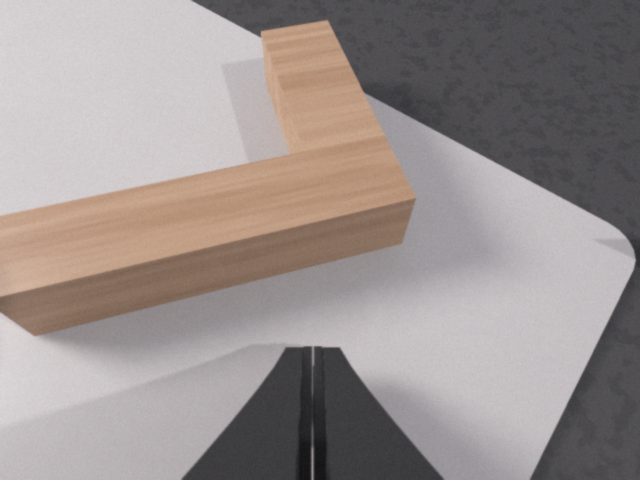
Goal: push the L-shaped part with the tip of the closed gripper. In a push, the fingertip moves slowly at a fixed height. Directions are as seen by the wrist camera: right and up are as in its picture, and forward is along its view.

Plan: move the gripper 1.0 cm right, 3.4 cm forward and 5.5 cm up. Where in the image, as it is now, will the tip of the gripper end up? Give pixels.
[343, 178]

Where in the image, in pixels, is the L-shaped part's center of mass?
[255, 183]

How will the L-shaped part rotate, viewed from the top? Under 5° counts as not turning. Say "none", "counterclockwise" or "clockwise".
counterclockwise
